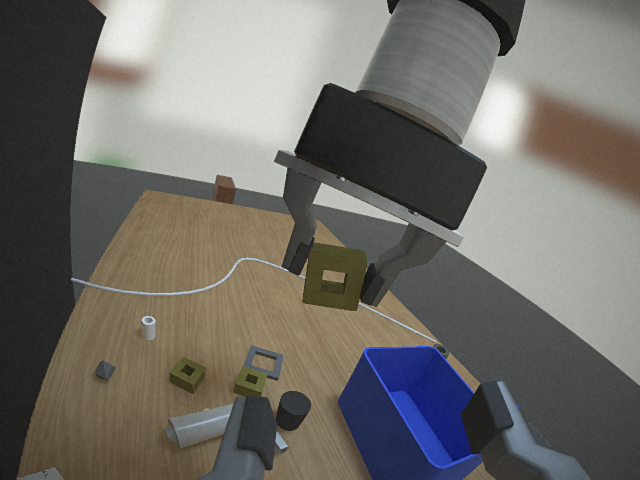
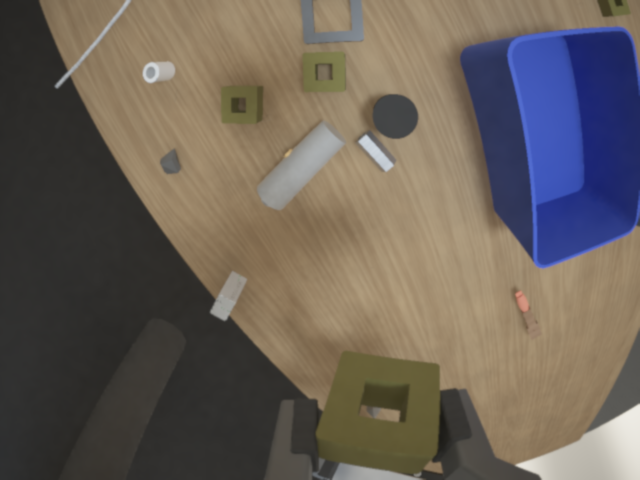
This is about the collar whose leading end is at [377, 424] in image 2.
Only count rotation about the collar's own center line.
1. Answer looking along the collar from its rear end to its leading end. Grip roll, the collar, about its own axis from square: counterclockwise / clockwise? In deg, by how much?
15° clockwise
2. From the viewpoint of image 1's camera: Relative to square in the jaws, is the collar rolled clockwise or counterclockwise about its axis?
Counterclockwise
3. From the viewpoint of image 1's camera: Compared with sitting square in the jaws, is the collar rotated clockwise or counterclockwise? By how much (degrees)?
15° counterclockwise
